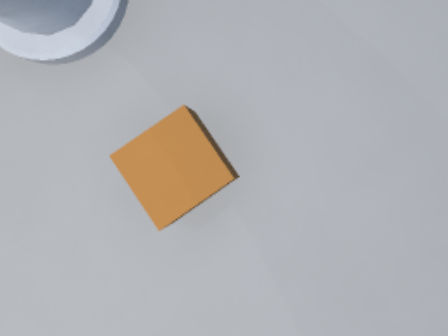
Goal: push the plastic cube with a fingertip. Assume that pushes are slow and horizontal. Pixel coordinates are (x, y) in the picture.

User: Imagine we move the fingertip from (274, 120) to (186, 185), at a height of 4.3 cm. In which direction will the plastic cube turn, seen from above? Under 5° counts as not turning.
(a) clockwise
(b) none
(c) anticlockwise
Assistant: a
